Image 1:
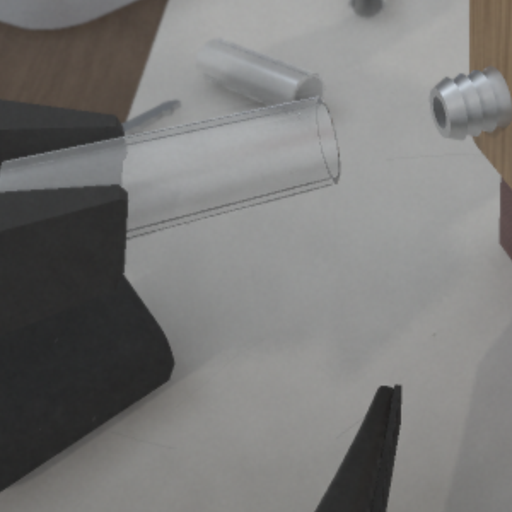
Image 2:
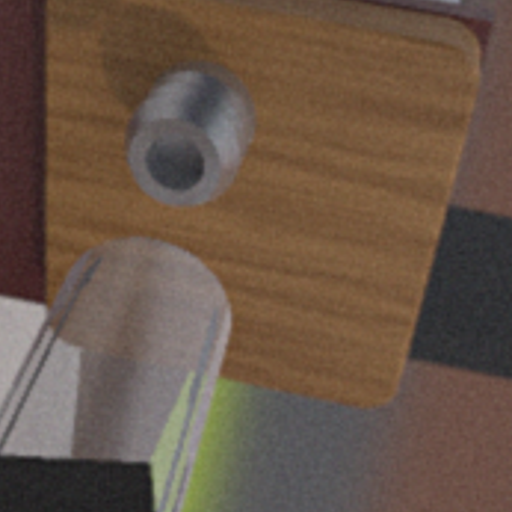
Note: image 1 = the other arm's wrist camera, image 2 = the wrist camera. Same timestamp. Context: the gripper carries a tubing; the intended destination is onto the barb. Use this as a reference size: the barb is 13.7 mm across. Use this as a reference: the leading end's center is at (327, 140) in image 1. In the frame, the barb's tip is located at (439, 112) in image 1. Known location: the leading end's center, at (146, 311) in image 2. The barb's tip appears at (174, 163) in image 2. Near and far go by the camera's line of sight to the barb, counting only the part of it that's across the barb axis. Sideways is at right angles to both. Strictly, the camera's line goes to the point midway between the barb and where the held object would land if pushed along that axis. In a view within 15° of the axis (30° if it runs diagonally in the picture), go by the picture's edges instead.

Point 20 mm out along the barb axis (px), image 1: (346, 138)
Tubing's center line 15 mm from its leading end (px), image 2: (110, 405)
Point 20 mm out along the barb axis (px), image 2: (126, 250)
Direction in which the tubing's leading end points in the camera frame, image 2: [0.16, -0.62, 0.77]
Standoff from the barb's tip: 24.4 mm
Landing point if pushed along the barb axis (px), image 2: (201, 197)
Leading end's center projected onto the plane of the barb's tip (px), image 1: (446, 107)
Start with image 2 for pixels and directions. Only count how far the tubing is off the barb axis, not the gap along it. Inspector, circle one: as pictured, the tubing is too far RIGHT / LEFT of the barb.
Right
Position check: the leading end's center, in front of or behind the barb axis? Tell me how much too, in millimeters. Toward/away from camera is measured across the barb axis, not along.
2.2 mm behind
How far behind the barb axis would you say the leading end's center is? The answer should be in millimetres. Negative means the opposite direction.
2.2
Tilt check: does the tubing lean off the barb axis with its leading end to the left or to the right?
Left
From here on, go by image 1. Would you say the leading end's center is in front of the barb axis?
Yes
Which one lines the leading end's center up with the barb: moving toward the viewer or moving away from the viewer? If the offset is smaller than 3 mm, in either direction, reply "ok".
Away
